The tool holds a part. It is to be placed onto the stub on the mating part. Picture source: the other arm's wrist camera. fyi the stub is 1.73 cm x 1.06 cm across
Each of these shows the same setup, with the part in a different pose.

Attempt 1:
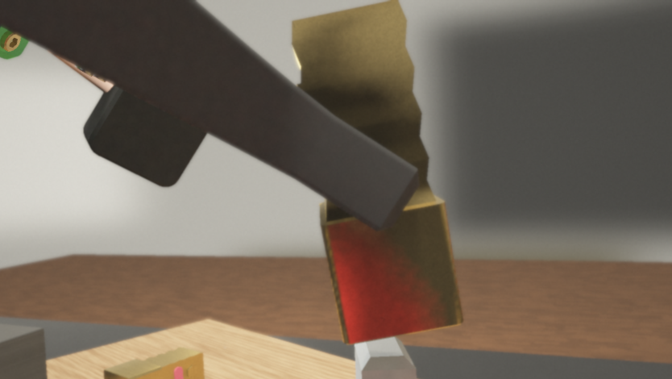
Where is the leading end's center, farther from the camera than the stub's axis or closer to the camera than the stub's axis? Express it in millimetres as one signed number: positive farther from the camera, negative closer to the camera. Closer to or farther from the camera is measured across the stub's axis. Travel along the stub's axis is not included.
0
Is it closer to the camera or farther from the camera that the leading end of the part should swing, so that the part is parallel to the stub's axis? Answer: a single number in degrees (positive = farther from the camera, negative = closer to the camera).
-6
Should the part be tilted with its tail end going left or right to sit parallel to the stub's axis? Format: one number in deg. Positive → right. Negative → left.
8
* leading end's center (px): (393, 308)
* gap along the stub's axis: 8 mm

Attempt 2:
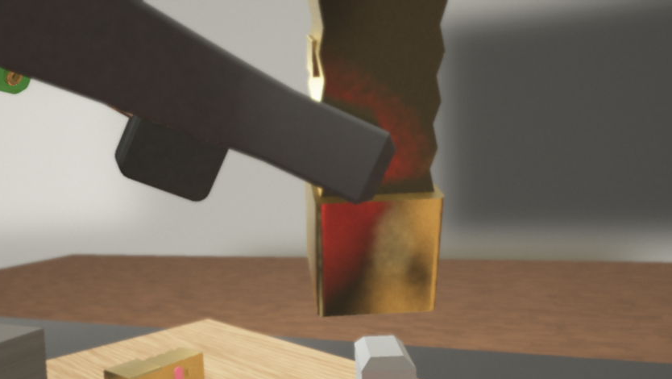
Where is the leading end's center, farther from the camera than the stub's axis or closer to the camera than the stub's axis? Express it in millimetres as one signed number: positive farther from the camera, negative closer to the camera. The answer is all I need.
1
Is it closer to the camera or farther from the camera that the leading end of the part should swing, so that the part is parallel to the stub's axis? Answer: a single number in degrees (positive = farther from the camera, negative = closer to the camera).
-19
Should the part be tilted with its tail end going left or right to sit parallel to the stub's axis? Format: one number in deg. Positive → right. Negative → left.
-3
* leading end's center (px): (364, 276)
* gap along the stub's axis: 15 mm

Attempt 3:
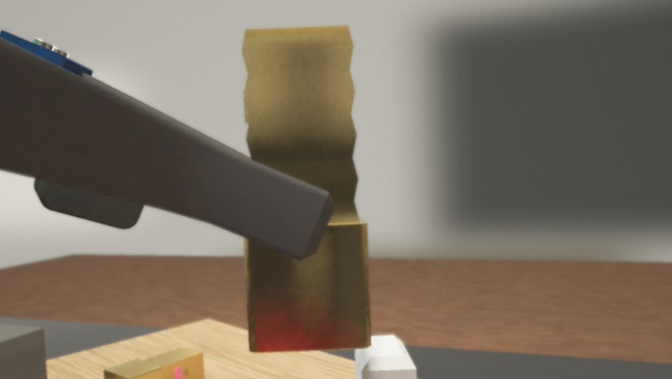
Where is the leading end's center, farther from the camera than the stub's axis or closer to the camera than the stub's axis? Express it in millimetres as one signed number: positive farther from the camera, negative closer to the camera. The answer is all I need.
-2
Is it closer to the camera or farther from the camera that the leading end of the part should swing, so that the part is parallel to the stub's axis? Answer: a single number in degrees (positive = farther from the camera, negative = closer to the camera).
0
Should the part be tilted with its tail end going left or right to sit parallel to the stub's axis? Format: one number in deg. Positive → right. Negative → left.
0
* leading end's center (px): (309, 328)
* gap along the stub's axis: 4 mm

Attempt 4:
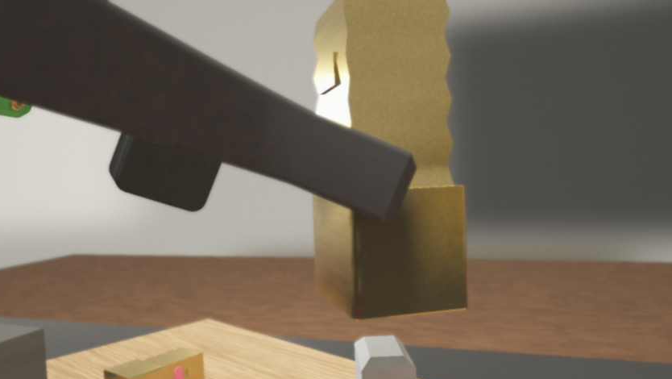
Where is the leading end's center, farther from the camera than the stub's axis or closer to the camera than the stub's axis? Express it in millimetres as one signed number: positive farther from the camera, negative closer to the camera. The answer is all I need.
-2
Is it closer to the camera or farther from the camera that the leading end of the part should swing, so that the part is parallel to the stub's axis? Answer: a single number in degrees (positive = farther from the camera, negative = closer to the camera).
0
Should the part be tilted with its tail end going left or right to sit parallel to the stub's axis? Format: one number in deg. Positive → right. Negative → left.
0
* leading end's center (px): (384, 298)
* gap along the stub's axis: 10 mm

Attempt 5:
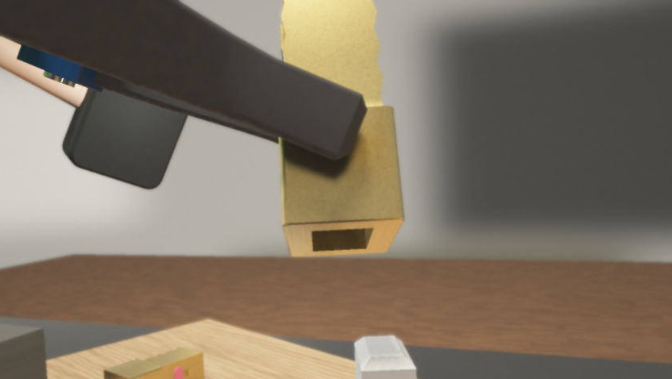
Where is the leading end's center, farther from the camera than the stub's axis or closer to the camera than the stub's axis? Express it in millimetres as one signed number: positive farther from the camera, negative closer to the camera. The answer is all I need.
-1
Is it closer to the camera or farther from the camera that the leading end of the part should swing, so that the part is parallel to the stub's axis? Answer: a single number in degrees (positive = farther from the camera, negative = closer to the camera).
20
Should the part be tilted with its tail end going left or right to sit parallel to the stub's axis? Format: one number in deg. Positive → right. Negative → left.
2
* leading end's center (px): (341, 240)
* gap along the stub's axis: 22 mm

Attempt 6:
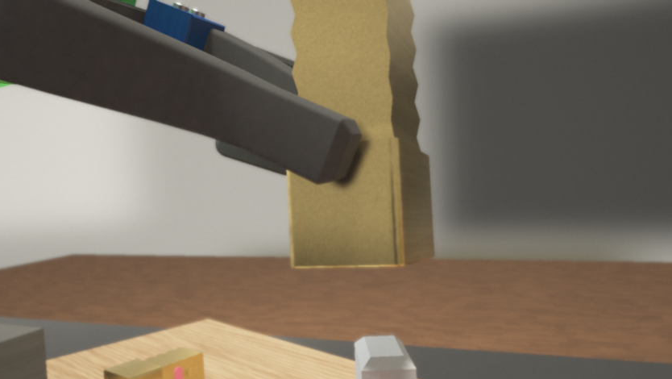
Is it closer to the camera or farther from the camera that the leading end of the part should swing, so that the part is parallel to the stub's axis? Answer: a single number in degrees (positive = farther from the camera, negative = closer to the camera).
6
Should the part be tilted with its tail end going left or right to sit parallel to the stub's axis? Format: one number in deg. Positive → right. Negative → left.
1
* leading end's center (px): (367, 262)
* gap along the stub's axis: 18 mm

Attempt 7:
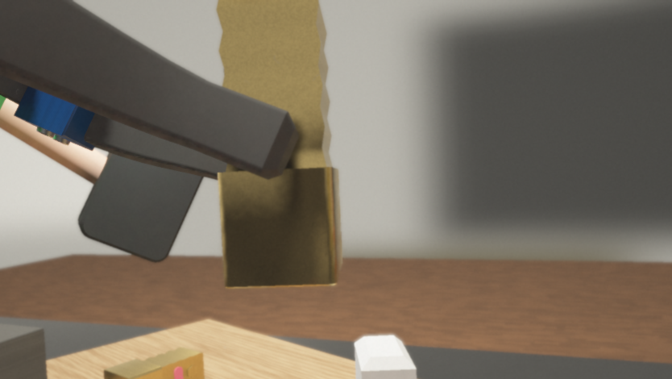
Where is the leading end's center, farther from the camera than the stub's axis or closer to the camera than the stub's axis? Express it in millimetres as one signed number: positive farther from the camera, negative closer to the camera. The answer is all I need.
6
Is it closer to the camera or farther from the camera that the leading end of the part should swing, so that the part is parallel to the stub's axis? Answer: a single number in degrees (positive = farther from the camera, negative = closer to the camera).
0
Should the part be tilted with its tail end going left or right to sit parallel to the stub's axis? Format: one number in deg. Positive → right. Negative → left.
0
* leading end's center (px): (289, 273)
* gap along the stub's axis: 15 mm

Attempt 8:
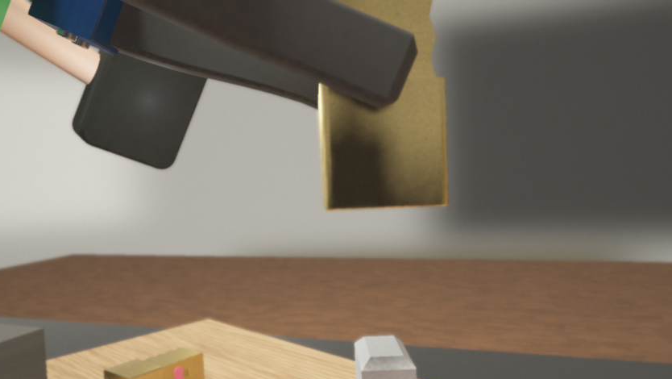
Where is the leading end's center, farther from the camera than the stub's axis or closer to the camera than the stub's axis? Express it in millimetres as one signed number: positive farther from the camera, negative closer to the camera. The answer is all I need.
0
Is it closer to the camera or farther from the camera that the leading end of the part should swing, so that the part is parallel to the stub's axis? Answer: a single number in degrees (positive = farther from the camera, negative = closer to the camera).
0
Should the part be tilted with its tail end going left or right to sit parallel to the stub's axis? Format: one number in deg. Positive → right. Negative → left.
0
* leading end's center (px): (377, 204)
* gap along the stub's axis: 30 mm
